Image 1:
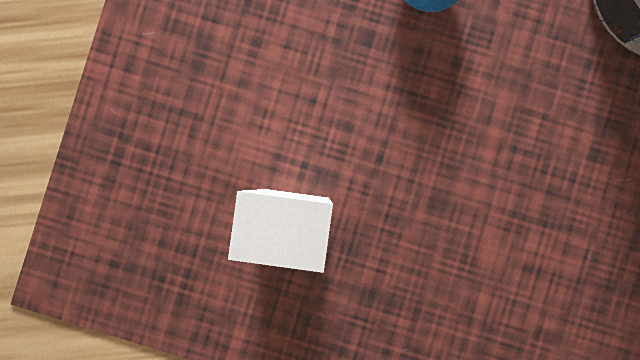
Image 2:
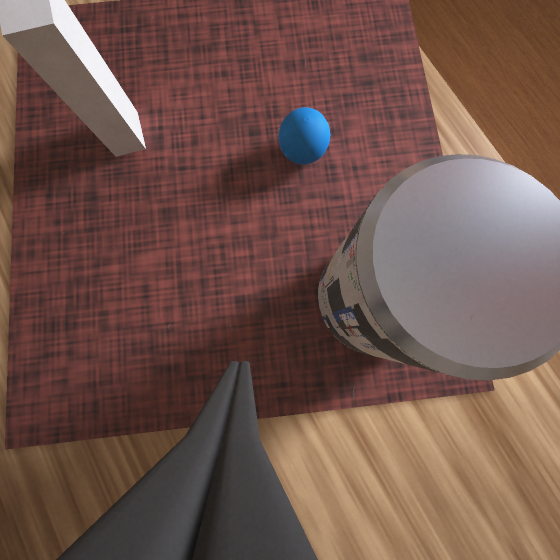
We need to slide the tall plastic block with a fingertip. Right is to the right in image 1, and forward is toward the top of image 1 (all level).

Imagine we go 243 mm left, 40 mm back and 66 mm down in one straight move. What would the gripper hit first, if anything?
The tall plastic block
